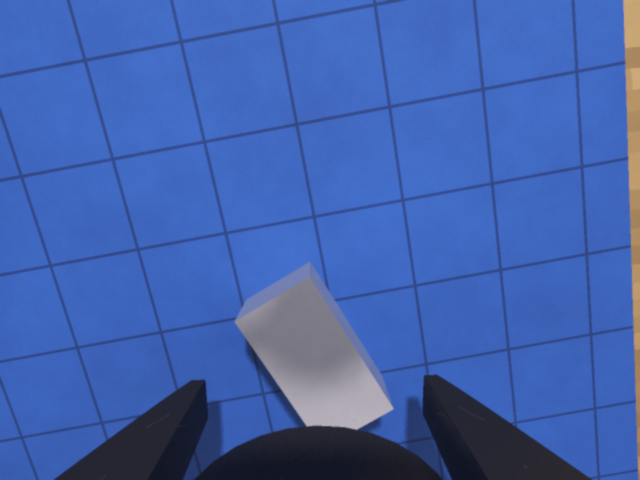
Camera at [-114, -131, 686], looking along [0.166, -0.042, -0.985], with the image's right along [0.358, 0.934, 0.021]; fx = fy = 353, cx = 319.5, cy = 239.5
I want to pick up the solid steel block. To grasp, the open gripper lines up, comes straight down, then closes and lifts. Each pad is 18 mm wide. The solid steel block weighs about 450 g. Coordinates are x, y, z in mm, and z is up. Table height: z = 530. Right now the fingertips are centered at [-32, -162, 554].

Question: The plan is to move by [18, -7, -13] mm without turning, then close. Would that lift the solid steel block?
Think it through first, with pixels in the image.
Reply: Open fingertips: [218, 420] and [412, 415]
Their height above the table: 11 mm
Way in: clear.
The fingers overlap it by 14 mm from their tips.
They meet a corner or a slope.
That's too steep for friction to hold.
Answer: No

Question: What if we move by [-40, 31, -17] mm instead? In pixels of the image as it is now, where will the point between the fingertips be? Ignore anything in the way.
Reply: [347, 272]

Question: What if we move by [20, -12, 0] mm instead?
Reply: [305, 446]

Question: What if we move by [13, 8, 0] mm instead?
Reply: [343, 415]

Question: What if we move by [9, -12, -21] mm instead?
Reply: [298, 394]

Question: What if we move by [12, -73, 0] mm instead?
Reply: [166, 478]
